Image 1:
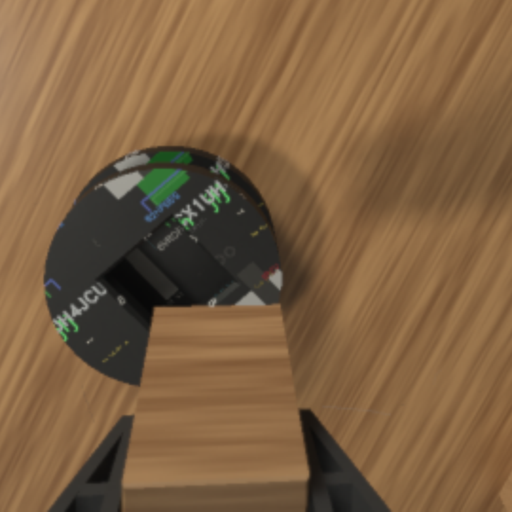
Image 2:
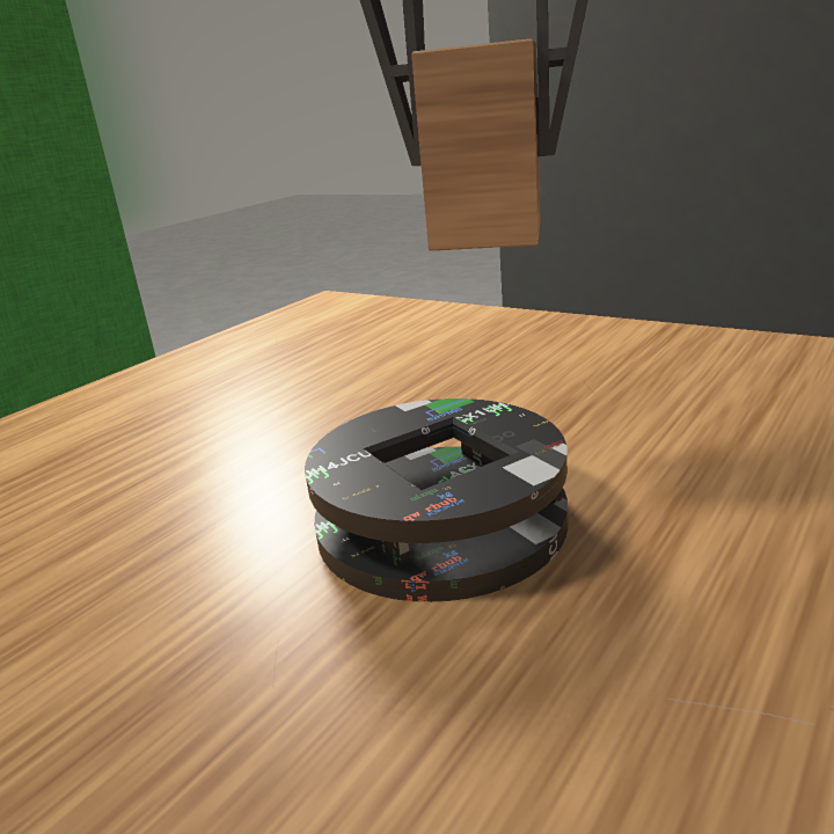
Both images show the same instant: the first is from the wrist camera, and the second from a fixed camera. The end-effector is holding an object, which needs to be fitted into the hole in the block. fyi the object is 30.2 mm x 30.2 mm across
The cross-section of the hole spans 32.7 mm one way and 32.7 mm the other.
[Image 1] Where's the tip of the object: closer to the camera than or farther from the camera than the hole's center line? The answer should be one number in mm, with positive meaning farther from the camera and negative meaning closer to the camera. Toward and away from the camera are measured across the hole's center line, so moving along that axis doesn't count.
-15.3
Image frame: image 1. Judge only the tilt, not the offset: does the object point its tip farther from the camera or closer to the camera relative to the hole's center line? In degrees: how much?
Closer, 1°
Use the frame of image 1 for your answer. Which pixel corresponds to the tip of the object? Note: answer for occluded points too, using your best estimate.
x=217, y=361
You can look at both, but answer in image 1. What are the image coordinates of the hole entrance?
x=168, y=281
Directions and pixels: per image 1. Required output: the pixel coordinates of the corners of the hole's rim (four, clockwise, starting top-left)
x=101, y=279, x=171, y=219, x=234, y=284, x=165, y=342
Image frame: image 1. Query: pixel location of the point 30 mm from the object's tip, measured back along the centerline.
x=216, y=460
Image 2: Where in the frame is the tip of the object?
x=487, y=236
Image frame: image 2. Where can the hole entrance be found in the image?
x=438, y=450
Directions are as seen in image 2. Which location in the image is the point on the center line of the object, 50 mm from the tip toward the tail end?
x=477, y=47
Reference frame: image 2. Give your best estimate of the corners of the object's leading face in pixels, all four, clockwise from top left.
x=444, y=229, x=538, y=224, x=536, y=245, x=430, y=251
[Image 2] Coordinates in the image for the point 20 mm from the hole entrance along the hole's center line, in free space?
x=433, y=391
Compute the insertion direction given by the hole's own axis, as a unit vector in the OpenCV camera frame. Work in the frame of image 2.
[0.09, 0.91, 0.41]
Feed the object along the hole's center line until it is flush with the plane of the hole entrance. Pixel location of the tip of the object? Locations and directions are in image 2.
x=497, y=430
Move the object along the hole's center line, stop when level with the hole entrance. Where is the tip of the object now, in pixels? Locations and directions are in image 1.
x=219, y=244
